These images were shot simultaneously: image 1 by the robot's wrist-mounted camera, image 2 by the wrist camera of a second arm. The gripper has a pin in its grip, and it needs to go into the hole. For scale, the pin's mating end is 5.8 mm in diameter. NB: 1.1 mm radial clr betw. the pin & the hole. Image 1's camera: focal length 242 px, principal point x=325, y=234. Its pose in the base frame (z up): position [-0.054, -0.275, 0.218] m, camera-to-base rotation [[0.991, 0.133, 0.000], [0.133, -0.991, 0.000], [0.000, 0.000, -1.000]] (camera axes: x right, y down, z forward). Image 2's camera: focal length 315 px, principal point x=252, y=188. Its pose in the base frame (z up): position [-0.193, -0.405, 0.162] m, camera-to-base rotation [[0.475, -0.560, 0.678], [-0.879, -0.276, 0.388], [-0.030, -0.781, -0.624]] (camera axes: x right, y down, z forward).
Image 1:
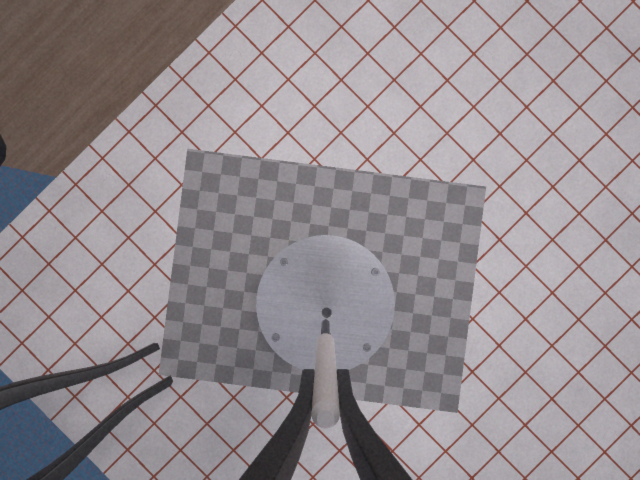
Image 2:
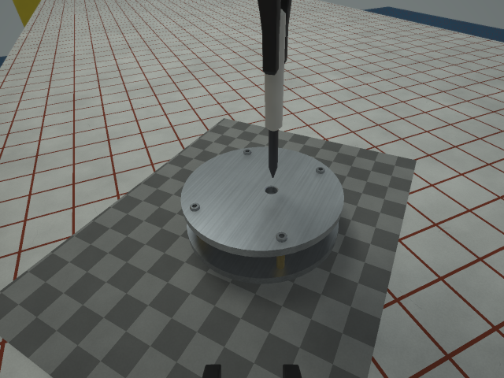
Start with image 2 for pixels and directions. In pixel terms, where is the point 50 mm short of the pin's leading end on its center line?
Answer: x=273, y=103
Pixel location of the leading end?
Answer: x=272, y=177
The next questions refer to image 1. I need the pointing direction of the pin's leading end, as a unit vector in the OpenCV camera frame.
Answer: [0.00, 0.00, 1.00]
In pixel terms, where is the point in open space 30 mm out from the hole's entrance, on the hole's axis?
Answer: x=326, y=328
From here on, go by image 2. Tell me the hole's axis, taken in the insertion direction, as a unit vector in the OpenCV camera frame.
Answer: [0.03, 0.78, 0.62]
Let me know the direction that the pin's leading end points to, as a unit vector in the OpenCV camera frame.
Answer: [0.03, 0.78, 0.62]
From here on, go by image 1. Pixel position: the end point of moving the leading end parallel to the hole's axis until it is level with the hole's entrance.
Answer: x=325, y=314
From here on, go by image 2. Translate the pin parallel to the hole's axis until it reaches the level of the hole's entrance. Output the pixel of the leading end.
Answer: x=272, y=190
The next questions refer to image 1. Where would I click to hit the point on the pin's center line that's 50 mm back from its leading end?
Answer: x=325, y=352
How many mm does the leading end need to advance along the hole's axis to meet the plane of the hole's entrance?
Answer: 10.8 mm
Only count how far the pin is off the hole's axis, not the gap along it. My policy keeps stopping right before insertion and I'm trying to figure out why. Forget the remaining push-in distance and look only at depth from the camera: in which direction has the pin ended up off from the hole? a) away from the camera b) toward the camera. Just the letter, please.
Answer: a
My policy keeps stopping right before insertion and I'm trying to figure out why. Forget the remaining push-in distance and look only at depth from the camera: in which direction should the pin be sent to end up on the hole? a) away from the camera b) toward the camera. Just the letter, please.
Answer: b
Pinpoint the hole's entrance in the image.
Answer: x=326, y=313
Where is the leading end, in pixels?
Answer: x=325, y=319
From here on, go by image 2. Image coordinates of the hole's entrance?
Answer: x=271, y=189
